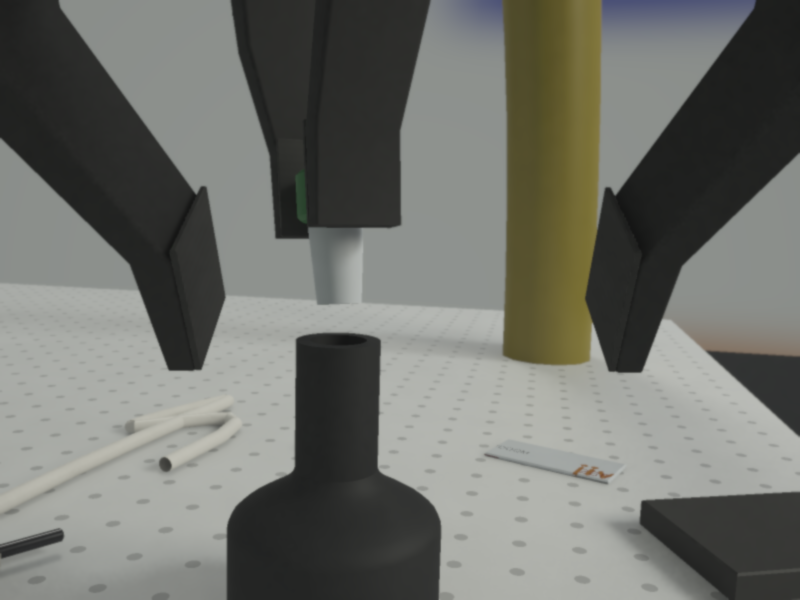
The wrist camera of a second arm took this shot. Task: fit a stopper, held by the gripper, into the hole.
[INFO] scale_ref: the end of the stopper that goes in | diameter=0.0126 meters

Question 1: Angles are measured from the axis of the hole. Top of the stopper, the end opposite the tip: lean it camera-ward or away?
Camera-ward
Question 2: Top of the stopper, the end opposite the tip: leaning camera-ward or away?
Away
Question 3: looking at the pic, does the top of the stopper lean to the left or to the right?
left
